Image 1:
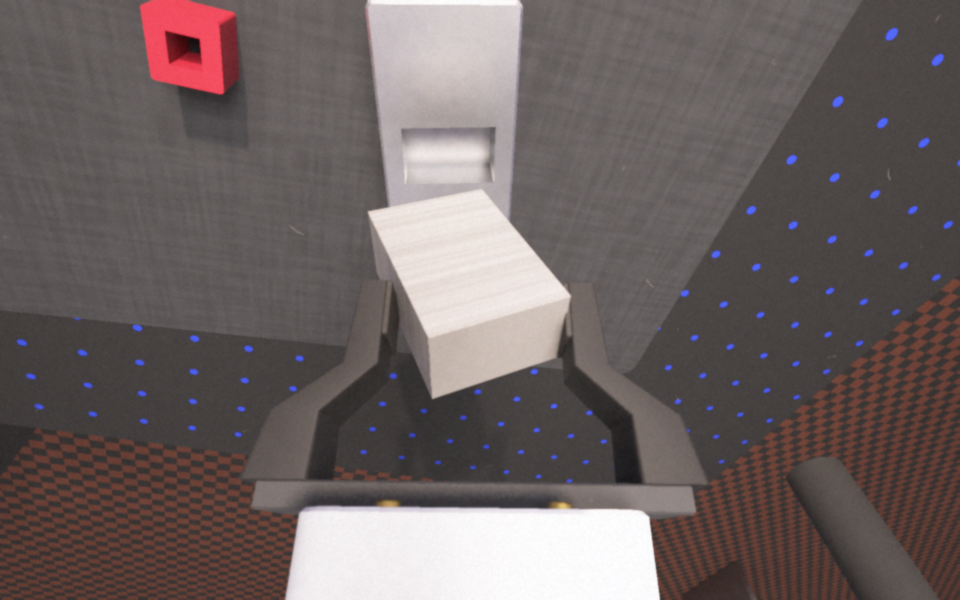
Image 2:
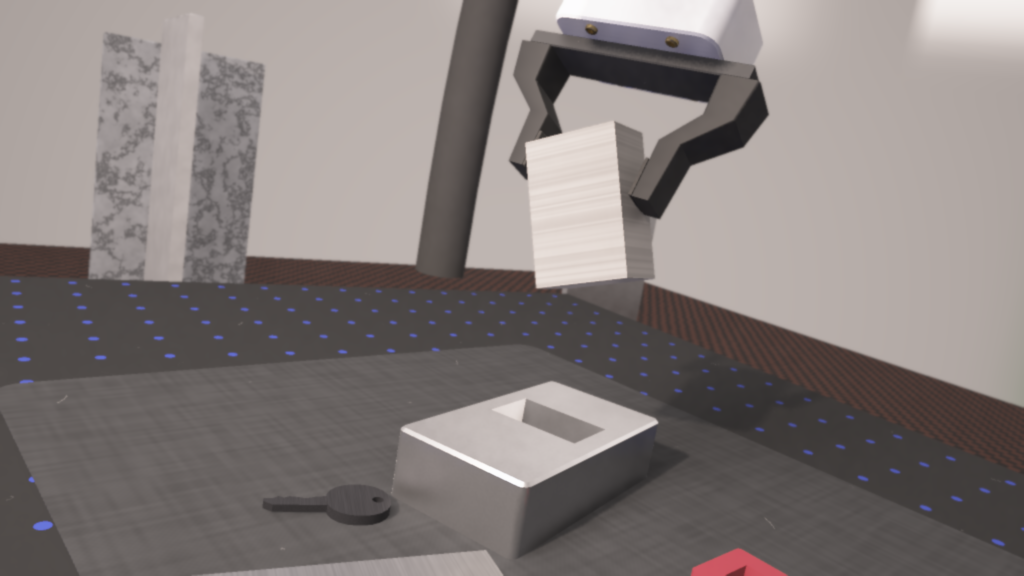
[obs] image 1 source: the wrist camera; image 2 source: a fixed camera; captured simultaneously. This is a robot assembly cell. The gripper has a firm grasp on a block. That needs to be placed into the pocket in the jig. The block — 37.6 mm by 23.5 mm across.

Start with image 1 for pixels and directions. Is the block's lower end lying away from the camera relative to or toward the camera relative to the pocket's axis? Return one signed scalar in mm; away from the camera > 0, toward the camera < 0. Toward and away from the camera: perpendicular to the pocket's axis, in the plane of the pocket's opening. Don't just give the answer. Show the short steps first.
Image 1: leading end at (428, 230), pocket at (449, 156)
Image 2: leading end at (595, 283), pocket at (548, 419)
Let g be the gap along the axis, d the offset away from image 1's camera, and s the offset to the right in image 1
s ≈ -8.6 mm
In image 1 it looks 23.1 mm out along the axis: 0.39 g + 0.92 d + 0.05 s = 23.1
In image 2 it looks 52.7 mm out along the axis: 0.94 g + 0.29 d + 0.17 s = 52.7
Solving: g = 57.2 mm, d = 1.3 mm
So: 1.3
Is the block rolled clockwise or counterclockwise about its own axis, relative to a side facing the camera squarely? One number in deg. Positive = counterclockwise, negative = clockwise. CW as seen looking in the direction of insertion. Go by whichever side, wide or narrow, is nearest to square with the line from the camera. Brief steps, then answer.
Across its leading end, its midline runs from (372, 243) to (480, 219)
Square to the camera, that would run from (379, 260) to (477, 201)
So it's rolled about 23° clockwise
So: -23
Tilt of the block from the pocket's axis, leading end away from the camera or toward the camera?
Toward
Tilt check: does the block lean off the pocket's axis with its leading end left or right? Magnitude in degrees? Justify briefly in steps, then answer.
Leading end at (428, 230)
50 mm back along its center line: (491, 333)
If it were straight, that would be at (428, 334)
The difference has a component of 63.7 px right
At about 3.89 px/mm, that's 63.7 / 3.89 = 16.4 mm
Its back end leans asin(16.4 / 50) = 19° that way, so its leading end points left
So: 19° left
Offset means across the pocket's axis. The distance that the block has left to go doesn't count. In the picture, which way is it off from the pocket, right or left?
left
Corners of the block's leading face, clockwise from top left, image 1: (367, 211), (481, 189), (479, 247), (376, 271)
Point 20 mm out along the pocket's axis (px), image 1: (450, 177)
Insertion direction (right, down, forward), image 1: [-0.08, -0.63, 0.77]
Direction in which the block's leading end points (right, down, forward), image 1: [-0.40, -0.63, 0.66]
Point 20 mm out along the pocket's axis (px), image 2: (557, 371)
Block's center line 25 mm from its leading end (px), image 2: (590, 217)
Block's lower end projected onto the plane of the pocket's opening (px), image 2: (568, 426)
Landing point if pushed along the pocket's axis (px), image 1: (428, 160)
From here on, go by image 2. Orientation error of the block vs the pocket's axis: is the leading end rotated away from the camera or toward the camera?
Toward
